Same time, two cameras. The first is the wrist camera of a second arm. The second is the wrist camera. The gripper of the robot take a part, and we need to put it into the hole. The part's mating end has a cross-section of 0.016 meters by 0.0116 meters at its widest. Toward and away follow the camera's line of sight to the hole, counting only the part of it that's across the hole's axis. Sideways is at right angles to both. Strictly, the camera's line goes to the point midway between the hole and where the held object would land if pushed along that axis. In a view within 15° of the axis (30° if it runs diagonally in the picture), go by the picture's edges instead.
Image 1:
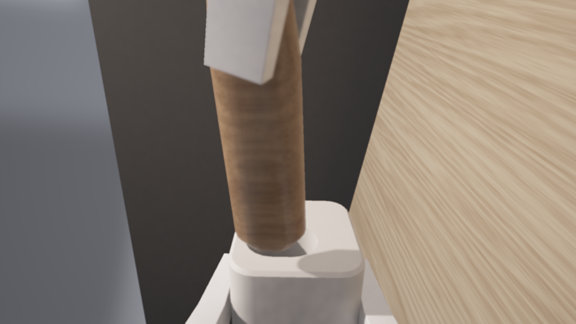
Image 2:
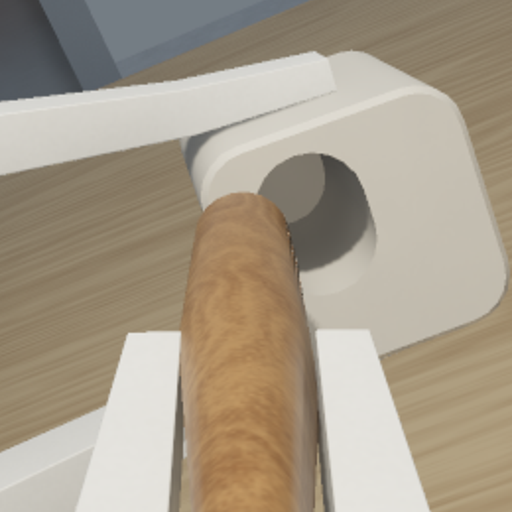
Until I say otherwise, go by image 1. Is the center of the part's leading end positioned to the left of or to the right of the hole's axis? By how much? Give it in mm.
2 mm left
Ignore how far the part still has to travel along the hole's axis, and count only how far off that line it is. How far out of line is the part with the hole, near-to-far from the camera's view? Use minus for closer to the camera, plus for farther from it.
-10 mm
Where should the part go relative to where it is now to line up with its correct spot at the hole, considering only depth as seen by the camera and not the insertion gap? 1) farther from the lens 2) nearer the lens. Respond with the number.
1
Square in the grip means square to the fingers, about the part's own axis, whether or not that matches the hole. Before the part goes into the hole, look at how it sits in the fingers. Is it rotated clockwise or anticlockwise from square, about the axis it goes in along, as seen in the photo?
It's rotated anticlockwise from square.
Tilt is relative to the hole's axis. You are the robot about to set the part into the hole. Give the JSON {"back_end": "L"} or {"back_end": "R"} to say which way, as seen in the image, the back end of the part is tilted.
{"back_end": "L"}
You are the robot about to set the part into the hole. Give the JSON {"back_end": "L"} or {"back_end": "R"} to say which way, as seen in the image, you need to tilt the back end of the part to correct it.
{"back_end": "R"}
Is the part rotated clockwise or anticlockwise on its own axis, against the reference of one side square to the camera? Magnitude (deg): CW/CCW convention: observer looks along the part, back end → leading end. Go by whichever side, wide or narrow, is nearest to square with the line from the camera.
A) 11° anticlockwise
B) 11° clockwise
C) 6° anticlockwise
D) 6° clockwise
B
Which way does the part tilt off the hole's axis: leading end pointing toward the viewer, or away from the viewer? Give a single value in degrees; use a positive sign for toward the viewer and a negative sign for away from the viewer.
-6
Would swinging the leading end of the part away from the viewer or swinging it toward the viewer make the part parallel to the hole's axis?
Toward
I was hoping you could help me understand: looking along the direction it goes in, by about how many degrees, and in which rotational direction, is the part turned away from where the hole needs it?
5° clockwise
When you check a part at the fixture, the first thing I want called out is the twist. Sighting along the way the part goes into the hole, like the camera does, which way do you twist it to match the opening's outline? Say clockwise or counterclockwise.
counterclockwise
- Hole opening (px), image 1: (281, 239)
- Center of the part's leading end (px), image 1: (271, 241)
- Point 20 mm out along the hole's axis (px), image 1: (282, 170)
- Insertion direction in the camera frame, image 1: [-0.01, 0.93, 0.36]
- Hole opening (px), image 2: (316, 224)
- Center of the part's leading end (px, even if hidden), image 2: (246, 248)
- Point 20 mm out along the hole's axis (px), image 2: (349, 271)
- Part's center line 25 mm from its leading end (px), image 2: (247, 311)
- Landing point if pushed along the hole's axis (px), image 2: (240, 234)
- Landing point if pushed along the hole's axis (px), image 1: (272, 263)
